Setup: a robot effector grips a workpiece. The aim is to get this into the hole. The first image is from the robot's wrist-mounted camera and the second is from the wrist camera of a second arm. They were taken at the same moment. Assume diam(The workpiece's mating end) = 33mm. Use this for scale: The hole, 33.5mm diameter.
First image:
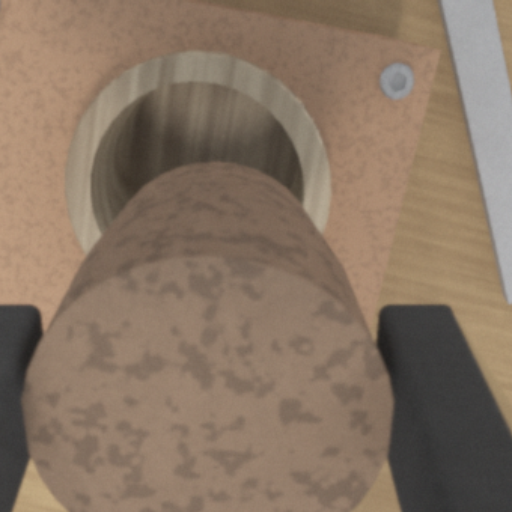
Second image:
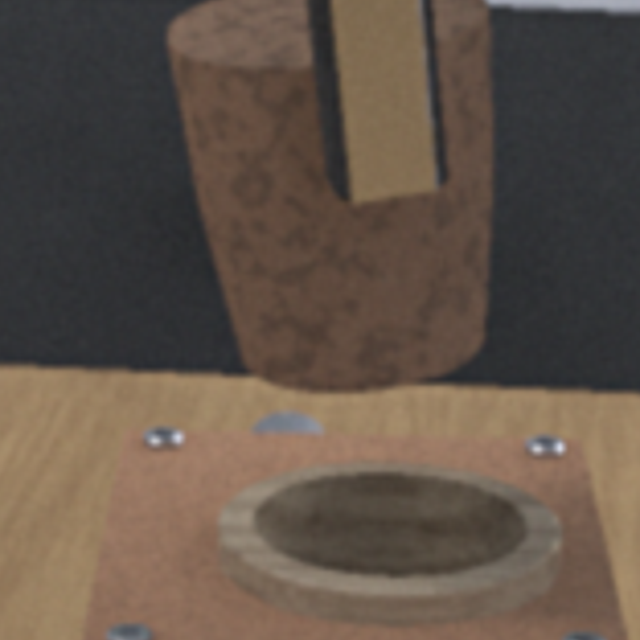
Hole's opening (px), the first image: [196, 193]
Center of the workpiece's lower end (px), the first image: [214, 265]
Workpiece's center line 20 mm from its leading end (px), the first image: [211, 337]
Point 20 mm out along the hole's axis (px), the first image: [184, 222]
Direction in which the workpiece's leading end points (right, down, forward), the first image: [0.00, -0.50, 0.87]
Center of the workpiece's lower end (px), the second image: [363, 344]
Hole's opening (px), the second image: [390, 522]
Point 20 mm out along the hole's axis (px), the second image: [395, 365]
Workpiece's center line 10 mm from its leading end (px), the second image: [354, 262]
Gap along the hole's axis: 24.2 mm
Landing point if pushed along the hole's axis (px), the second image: [358, 537]
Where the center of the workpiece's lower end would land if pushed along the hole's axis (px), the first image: [224, 223]
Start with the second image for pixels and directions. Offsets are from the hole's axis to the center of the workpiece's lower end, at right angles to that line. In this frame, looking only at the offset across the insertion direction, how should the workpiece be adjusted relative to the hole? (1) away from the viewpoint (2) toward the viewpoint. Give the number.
1
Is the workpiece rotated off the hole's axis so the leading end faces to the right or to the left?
Right
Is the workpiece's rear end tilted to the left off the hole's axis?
Yes
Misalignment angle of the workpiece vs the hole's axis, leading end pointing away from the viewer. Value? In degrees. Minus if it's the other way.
4.1
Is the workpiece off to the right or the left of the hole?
It's off to the left.
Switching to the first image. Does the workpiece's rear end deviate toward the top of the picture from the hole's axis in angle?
No
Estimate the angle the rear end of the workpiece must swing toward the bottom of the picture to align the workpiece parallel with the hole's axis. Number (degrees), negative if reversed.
-7.8
